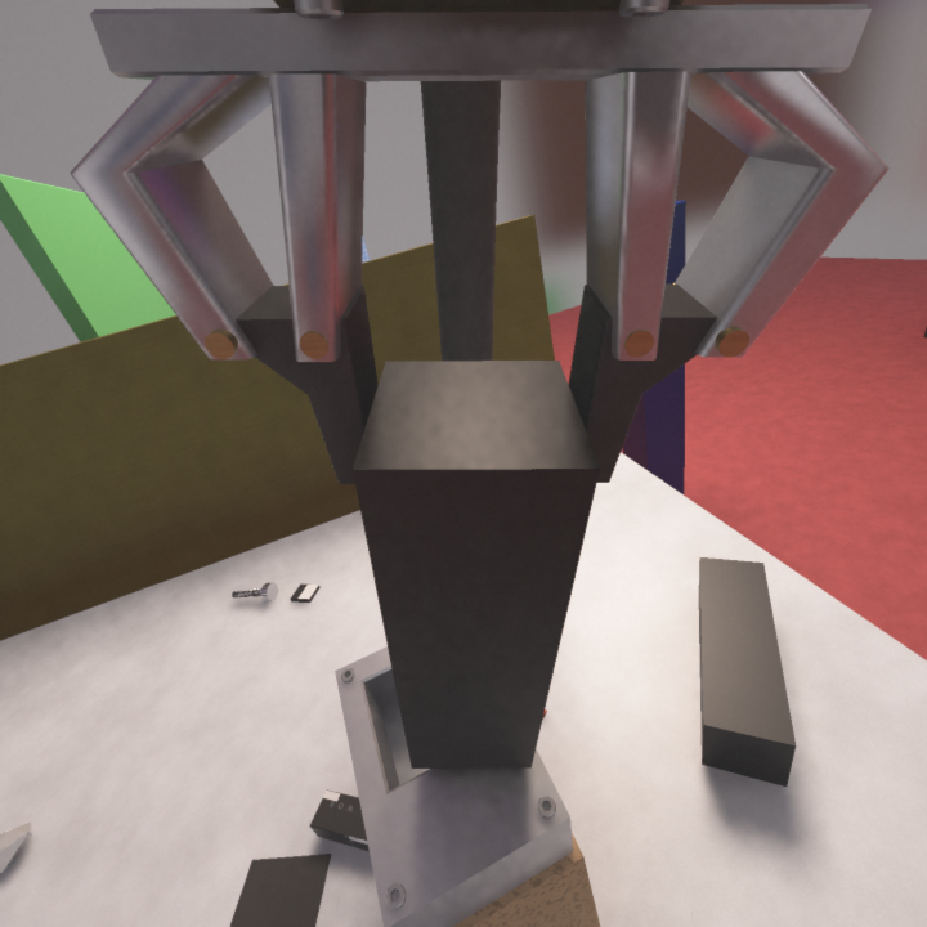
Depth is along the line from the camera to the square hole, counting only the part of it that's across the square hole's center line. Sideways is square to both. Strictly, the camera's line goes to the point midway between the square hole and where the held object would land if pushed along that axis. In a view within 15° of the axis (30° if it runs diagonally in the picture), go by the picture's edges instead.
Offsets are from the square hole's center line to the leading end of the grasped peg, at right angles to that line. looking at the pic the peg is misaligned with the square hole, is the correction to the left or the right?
to the left

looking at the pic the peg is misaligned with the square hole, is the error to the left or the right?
to the right

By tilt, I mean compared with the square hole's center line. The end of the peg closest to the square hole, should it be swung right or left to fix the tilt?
It should be swung right.

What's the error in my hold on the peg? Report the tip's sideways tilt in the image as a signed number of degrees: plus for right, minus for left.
-9°

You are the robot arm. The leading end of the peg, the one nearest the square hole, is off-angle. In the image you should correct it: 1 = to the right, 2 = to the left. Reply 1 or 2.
1

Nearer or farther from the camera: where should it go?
farther

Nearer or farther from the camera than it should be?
nearer

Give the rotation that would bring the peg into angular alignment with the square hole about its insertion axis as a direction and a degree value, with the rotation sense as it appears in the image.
anticlockwise 23 deg
